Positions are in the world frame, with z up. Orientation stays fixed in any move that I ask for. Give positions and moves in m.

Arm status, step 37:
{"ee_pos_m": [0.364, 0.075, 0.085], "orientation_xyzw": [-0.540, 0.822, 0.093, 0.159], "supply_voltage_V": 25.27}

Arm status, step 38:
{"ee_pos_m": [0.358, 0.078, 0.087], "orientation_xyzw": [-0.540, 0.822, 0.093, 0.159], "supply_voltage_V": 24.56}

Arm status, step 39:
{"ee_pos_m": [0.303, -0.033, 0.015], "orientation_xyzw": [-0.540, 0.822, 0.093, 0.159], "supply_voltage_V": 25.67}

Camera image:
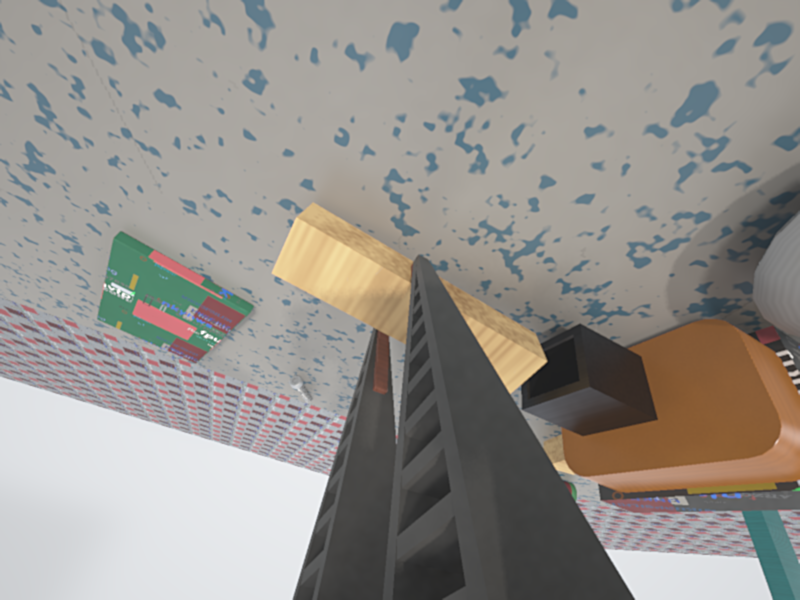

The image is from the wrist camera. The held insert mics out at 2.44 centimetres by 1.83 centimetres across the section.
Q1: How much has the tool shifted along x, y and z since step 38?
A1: [-0.055, -0.111, -0.072]

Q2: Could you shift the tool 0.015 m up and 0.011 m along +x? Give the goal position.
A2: [0.314, -0.033, 0.030]
